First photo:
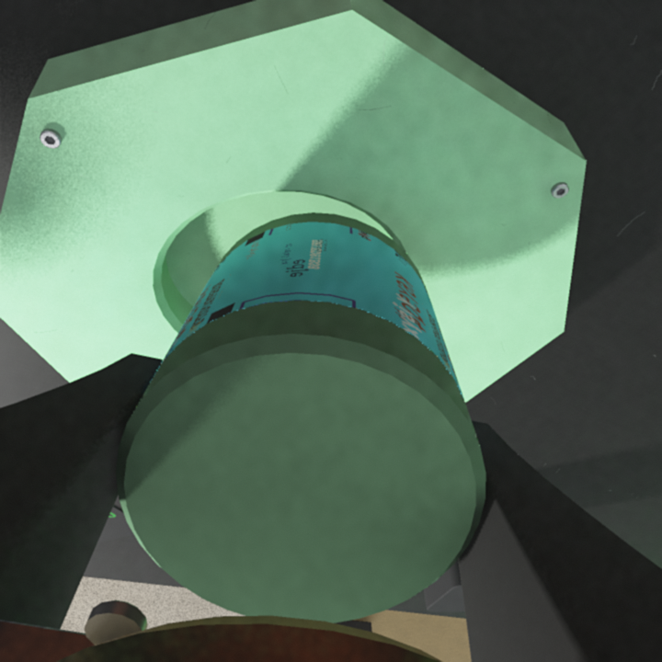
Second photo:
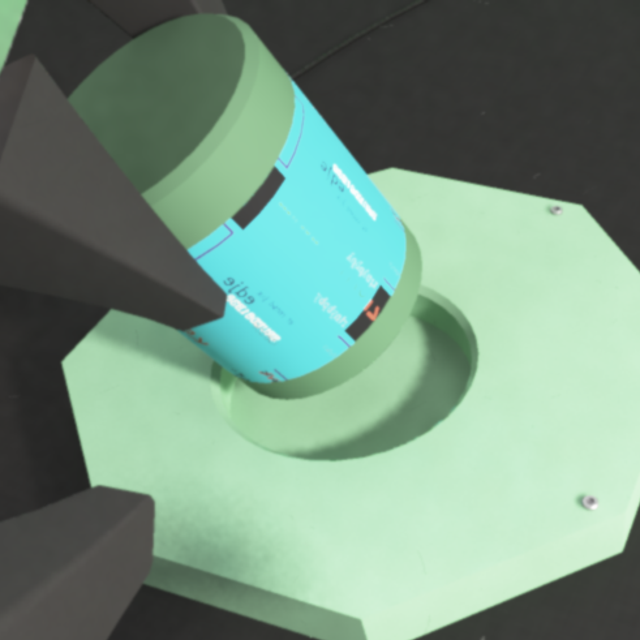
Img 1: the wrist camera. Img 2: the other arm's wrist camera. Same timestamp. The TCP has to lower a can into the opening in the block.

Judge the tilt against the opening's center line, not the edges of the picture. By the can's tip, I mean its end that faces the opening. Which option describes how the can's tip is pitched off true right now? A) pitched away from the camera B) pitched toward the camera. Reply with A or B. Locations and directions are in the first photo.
A
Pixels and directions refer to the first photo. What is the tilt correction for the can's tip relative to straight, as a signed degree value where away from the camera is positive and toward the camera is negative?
-25°
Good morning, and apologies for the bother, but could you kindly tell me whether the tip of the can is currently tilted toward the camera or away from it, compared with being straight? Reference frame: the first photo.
Away
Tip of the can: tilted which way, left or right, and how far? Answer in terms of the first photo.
5° to the right
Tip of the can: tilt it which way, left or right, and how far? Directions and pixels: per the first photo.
5° to the left
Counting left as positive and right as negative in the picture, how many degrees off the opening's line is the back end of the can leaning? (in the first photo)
5°
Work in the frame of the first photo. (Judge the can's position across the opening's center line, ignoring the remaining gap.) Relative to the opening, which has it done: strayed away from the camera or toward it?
toward
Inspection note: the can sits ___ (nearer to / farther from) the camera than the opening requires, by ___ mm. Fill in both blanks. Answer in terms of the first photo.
Nearer to, 2.0 mm
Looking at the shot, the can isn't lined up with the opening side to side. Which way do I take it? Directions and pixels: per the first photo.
Left
